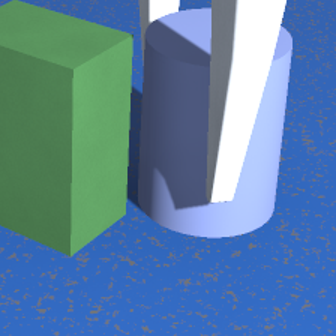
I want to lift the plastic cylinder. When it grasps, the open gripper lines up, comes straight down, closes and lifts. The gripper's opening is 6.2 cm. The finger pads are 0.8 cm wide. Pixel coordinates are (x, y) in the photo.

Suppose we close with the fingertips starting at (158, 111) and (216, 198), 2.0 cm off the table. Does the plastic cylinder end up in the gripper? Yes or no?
Yes
